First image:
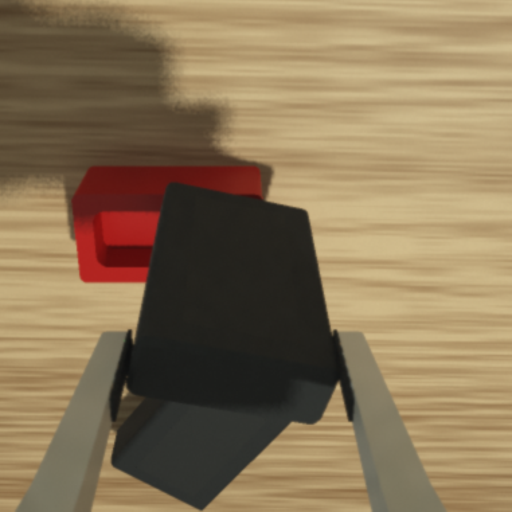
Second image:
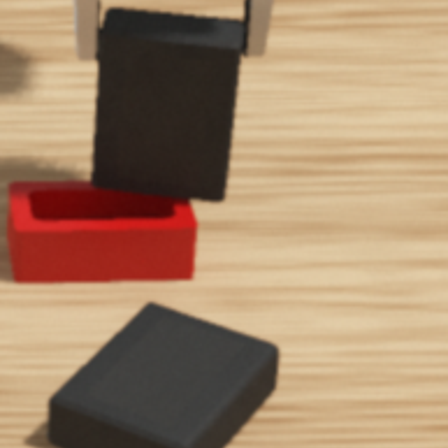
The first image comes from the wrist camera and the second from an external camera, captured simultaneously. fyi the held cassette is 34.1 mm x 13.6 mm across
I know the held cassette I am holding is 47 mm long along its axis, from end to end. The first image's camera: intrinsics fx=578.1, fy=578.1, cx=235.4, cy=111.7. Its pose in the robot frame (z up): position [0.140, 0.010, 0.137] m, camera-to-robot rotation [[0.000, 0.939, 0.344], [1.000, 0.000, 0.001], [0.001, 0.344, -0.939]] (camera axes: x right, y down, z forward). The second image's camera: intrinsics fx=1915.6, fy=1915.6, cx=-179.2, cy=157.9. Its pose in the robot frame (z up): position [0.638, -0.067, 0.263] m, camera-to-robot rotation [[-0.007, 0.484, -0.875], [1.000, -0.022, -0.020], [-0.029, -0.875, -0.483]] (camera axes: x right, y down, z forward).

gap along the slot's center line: 1.5 mm
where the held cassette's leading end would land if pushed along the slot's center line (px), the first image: [233, 213]
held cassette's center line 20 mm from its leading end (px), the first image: [232, 273]
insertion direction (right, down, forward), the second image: [0.03, 0.88, 0.48]
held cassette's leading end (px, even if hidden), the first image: [233, 216]
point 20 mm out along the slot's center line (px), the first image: [158, 292]
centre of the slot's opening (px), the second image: [101, 204]
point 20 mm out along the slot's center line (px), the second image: [104, 134]
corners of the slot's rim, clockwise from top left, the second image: [26, 190], [168, 187], [177, 218], [32, 221]
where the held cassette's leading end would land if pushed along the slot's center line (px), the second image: [158, 188]

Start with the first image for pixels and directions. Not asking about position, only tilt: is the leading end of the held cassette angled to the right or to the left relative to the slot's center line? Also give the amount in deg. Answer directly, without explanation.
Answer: 1° left

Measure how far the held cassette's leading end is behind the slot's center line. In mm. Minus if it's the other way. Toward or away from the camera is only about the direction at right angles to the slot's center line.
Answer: -9.1

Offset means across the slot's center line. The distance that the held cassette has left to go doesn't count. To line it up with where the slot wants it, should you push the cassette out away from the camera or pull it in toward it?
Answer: Push out

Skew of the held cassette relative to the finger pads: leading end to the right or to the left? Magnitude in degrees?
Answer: 0°

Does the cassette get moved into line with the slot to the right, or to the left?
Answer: left

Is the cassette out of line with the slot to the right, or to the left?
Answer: right
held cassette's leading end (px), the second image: [159, 183]

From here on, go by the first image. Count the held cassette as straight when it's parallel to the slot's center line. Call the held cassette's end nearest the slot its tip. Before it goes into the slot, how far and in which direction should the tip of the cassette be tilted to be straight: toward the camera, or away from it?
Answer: 5° away from the camera

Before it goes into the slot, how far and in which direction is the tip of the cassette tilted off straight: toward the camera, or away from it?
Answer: 5° toward the camera
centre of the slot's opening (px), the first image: [168, 240]

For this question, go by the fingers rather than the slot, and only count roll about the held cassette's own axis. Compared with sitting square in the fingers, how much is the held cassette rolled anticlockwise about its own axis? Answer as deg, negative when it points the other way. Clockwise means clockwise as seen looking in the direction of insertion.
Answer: -14

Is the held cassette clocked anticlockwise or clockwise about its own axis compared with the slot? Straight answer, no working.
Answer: clockwise

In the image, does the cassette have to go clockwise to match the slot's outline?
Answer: No.
